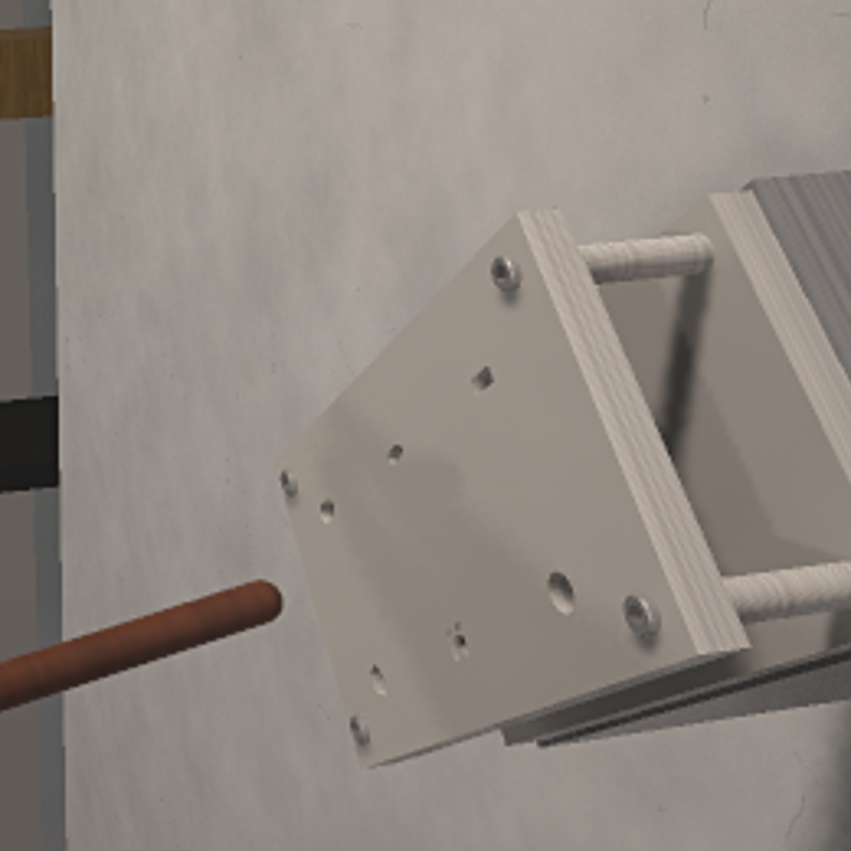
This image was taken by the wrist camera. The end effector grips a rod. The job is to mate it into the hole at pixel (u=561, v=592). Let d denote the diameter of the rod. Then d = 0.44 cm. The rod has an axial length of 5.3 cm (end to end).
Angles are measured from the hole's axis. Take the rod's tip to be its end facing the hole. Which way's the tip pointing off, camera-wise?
Away from the camera.
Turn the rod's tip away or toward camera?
toward
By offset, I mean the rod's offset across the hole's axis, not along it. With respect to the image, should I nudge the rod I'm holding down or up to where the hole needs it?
down
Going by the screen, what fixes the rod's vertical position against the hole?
Bring it lower
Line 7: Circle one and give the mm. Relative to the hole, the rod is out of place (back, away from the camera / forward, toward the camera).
Forward, toward the camera, 17.1 mm
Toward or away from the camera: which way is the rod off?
Toward the camera
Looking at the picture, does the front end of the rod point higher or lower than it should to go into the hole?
higher
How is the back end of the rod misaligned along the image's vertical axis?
Tilted down
